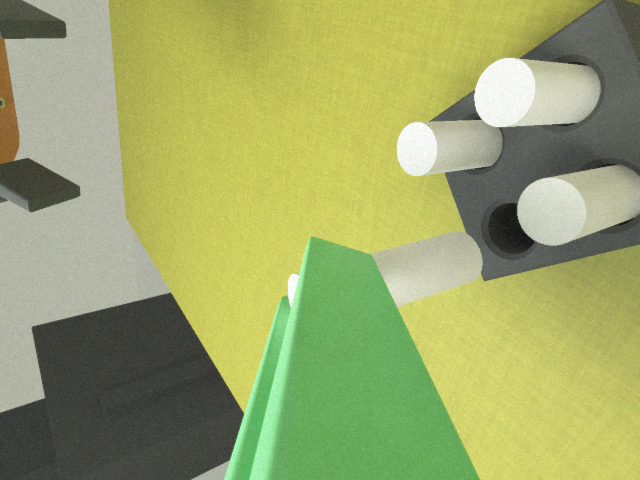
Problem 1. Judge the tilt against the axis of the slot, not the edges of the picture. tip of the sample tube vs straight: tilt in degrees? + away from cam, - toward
-9°
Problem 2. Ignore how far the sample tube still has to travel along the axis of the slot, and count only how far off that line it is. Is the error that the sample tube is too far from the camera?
Yes
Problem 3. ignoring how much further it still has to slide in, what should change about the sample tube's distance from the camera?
make it closer
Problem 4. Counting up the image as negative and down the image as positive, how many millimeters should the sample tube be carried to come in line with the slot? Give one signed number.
-4.5 mm
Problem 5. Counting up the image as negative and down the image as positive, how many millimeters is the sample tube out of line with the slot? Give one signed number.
+4.5 mm
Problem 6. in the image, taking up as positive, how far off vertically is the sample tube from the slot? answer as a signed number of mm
-4.5 mm
